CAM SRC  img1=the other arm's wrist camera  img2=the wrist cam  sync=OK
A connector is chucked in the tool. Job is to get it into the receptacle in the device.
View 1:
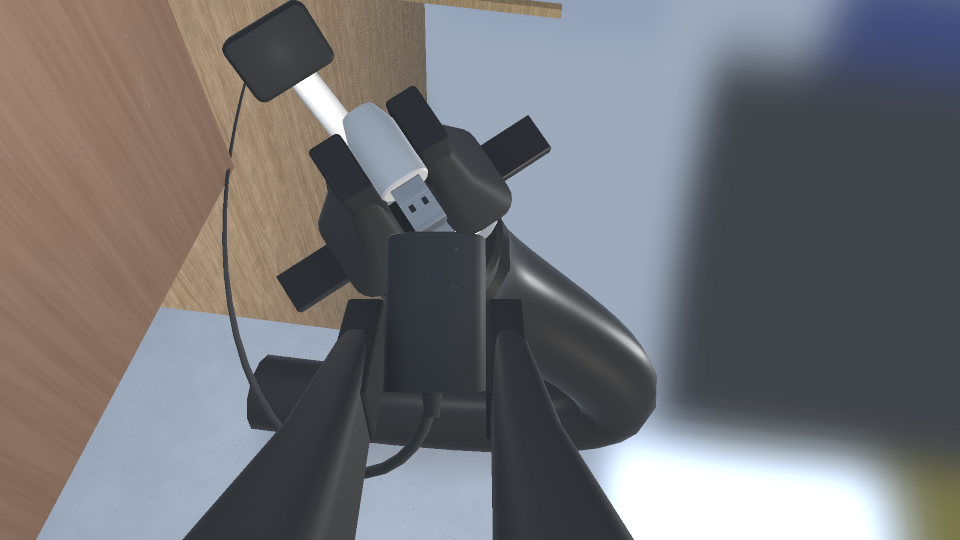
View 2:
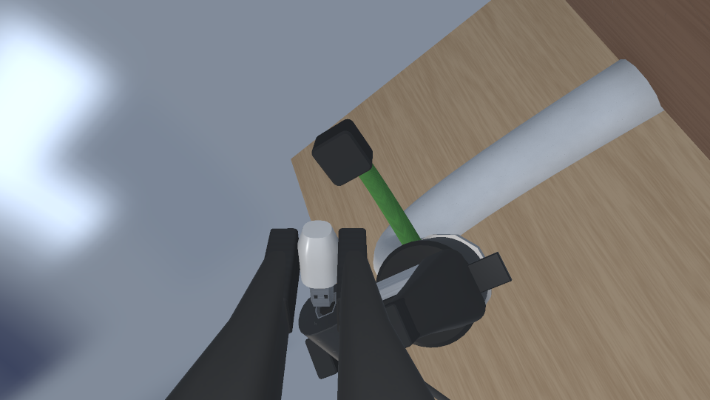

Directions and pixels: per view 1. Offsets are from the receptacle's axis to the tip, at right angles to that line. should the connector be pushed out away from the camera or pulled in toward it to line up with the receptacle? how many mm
pushed out away from the camera, 1.7 mm

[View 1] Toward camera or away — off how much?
1.7 mm toward the camera.

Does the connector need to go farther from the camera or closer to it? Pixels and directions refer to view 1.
Farther from the camera, by 1.7 mm.

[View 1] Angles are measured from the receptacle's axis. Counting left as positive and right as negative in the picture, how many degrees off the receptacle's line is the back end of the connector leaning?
33°
